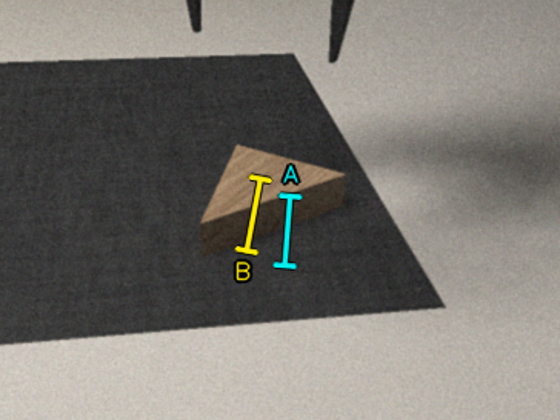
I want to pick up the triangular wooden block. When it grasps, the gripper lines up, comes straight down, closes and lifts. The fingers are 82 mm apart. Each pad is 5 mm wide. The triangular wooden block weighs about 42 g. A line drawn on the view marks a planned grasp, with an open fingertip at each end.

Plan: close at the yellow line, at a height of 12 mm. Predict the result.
A finger hits the triangular wooden block on the way in.
